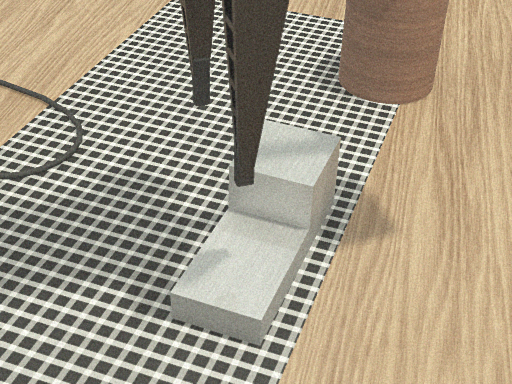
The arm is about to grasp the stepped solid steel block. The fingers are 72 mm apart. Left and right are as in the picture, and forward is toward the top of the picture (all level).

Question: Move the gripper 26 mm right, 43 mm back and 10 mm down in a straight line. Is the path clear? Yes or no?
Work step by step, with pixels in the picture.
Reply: Path of the gripper's tip: (221, 139) to (270, 206)
Height above the table: 63 mm to 54 mm
Nothing is in the way.
Answer: Yes
